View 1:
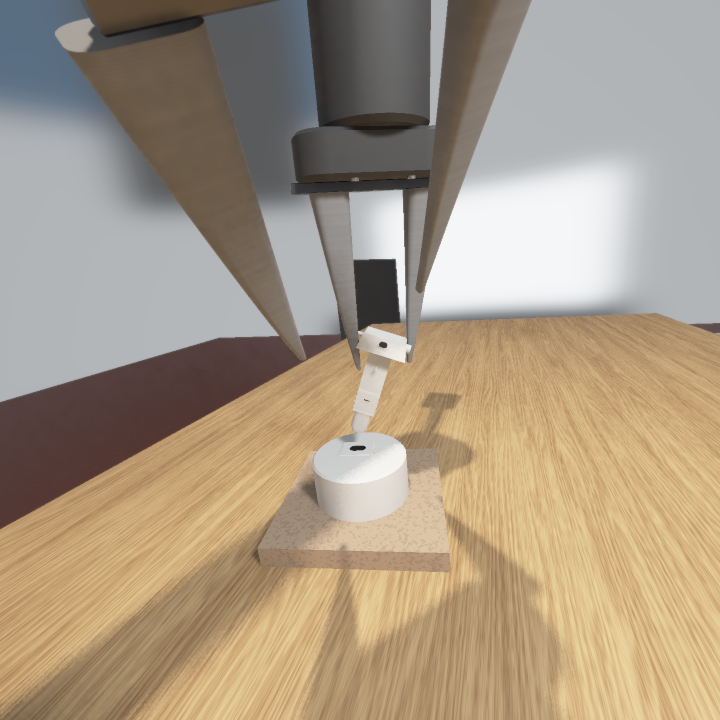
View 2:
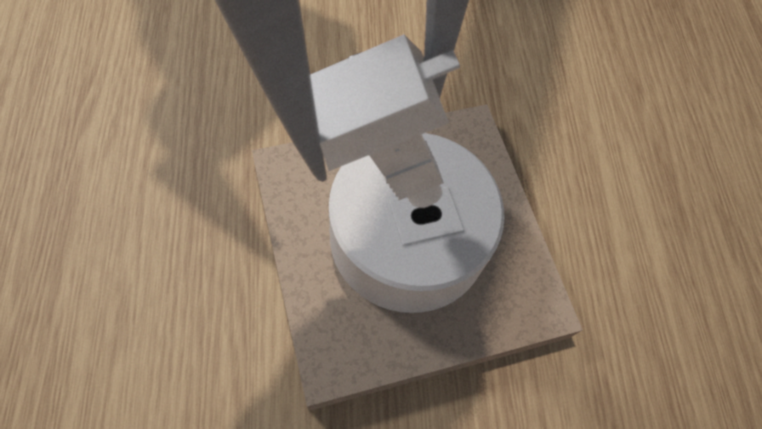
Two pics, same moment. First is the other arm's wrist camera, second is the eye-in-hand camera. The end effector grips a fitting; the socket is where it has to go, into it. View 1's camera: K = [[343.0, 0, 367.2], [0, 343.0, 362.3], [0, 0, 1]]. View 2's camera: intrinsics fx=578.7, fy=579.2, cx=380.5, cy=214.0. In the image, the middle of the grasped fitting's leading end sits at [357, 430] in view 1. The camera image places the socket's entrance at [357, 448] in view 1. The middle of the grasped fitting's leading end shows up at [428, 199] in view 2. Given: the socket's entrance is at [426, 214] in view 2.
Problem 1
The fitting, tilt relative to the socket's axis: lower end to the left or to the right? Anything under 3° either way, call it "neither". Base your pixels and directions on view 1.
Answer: left
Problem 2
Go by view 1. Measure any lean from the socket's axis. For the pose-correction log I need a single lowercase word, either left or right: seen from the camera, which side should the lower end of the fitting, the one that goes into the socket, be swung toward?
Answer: right
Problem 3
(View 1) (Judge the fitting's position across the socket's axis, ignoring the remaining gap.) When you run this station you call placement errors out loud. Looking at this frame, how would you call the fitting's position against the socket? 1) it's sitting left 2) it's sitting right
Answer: 2
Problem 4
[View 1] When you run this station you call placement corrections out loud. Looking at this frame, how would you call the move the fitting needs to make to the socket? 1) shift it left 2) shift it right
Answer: 1
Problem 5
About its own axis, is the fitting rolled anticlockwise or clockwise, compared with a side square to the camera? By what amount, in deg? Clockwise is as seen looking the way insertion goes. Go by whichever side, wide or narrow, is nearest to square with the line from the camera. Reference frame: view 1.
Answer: Unclear from this view: probably between 16° clockwise and 12° anticlockwise. I'd look again from closer, or from another side.
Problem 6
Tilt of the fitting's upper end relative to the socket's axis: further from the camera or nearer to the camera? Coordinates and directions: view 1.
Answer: nearer
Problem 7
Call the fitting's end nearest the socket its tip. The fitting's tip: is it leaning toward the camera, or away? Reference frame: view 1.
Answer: away
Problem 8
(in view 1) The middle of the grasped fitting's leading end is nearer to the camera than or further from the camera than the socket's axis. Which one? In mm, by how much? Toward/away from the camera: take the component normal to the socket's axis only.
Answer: 0.2 mm nearer
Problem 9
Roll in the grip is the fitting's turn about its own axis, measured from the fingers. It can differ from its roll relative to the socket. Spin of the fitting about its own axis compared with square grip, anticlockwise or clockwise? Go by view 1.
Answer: clockwise
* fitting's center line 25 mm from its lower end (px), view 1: [365, 403]
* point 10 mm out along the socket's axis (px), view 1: [356, 437]
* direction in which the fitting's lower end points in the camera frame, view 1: [-0.27, 0.91, 0.32]
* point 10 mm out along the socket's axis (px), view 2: [429, 204]
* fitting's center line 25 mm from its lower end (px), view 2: [413, 173]
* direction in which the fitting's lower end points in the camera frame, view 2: [0.29, 0.34, 0.90]
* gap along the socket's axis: 15.8 mm
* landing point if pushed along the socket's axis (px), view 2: [422, 215]
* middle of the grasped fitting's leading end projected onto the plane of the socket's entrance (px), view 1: [359, 448]
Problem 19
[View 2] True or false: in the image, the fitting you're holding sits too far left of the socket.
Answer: True
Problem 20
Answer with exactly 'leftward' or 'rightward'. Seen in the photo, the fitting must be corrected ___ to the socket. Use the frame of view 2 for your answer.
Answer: rightward
